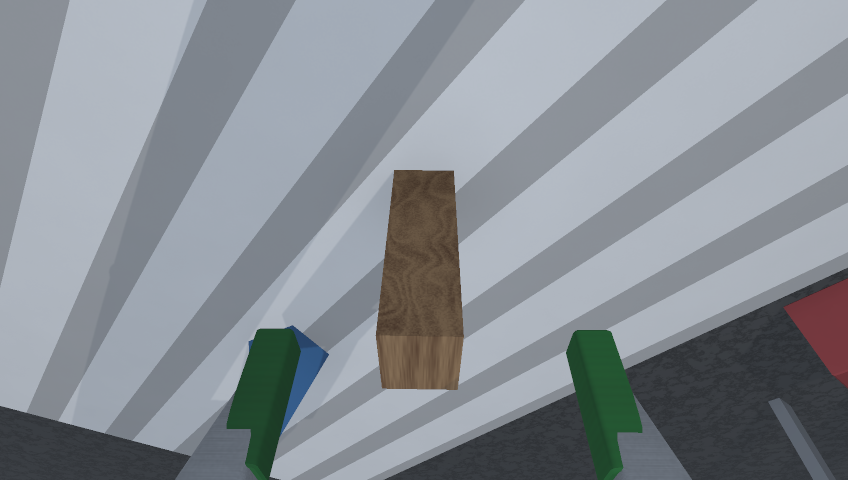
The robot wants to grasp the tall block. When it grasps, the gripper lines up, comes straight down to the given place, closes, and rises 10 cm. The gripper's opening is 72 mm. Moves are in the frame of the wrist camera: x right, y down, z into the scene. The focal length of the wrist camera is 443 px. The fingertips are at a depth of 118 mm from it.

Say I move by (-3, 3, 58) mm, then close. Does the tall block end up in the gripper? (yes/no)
yes

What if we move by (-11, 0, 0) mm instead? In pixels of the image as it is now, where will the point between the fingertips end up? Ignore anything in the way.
(392, 341)

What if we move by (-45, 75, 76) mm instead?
(325, 472)

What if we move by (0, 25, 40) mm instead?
(430, 384)

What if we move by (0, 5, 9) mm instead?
(432, 350)
